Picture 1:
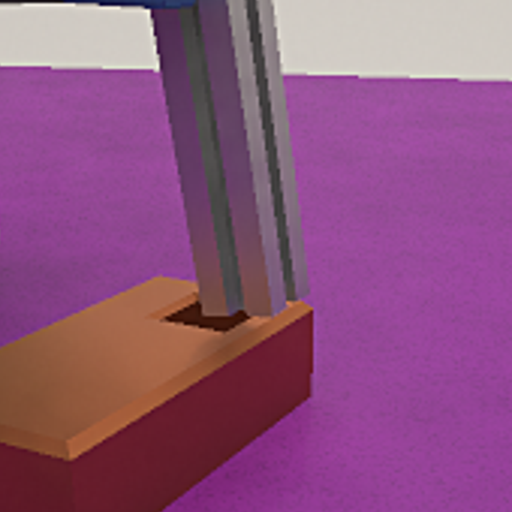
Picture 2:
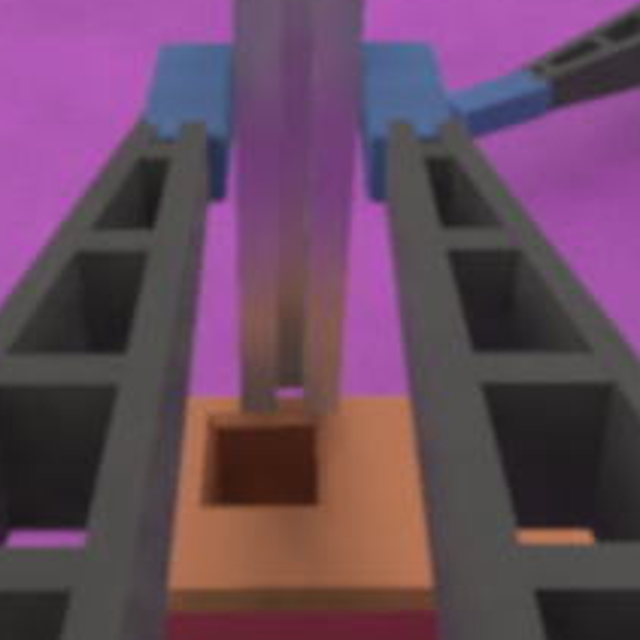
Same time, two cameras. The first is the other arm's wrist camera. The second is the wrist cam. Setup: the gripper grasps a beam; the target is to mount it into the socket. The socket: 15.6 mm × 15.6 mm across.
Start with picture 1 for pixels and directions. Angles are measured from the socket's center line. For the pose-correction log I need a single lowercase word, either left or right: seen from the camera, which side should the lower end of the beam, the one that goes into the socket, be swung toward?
left
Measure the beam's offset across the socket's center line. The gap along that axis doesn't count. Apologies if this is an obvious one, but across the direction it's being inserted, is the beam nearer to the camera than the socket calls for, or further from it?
nearer
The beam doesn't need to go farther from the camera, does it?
Yes, it does.
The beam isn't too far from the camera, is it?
No, it isn't.
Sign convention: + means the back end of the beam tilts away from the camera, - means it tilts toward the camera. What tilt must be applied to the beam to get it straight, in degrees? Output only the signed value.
-4
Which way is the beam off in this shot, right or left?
It's off to the right.
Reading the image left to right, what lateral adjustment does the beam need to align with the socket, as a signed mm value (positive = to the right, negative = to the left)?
-9.3 mm
